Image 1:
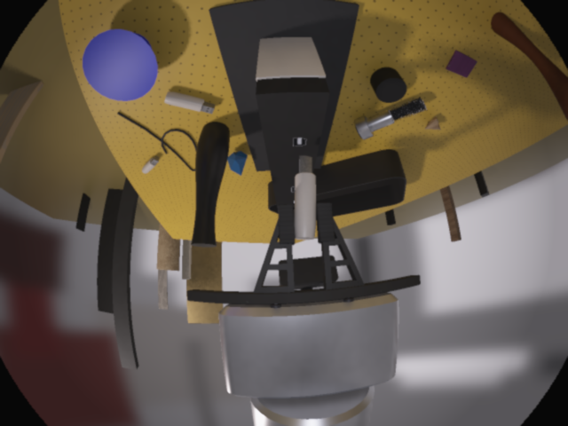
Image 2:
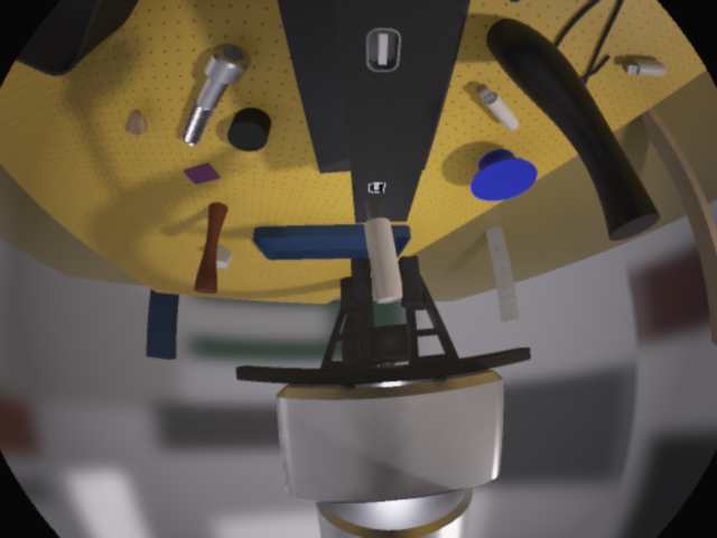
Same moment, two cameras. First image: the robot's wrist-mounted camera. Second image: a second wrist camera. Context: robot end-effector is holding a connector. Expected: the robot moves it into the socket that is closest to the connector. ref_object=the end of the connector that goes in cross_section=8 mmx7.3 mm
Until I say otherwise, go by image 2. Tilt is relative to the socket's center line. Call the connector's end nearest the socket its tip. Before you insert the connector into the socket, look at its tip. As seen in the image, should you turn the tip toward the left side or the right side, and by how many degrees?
The right side, 5 degrees

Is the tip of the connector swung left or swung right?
It's swung left.

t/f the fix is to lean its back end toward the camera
false

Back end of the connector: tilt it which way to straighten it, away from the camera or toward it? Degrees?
Away from the camera, 2°

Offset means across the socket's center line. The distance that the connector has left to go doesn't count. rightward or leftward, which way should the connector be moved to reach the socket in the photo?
rightward

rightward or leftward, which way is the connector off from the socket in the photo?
leftward

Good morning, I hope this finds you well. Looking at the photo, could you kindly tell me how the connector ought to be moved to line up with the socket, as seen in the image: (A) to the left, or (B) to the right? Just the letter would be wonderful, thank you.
B

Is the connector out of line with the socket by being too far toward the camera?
Yes
